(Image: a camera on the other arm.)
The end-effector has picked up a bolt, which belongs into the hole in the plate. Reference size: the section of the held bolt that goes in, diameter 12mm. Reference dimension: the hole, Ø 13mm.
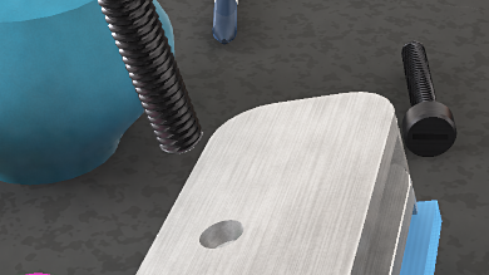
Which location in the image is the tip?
(181, 139)

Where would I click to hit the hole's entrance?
(221, 234)

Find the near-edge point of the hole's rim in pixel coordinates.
(226, 245)

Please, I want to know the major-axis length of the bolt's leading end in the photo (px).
44 px

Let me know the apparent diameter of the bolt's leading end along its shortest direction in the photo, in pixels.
27 px

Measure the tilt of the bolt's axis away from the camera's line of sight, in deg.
53°

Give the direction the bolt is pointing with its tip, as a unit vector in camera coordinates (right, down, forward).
[0.25, 0.67, 0.69]

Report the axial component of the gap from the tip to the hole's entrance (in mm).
32.0 mm

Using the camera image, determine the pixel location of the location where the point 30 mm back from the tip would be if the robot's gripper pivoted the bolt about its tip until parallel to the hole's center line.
(140, 34)

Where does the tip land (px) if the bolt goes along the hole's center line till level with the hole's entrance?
(219, 237)

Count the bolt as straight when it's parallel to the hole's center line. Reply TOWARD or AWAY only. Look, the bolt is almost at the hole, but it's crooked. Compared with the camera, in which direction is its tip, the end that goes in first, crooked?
AWAY

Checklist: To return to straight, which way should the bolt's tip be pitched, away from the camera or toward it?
The tip should be pitched 12° toward the camera.

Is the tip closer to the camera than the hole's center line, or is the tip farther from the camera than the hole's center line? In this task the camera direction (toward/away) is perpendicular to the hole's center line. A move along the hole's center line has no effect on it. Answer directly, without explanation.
closer

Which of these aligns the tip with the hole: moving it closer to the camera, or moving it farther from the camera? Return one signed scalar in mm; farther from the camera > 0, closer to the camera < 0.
1.6
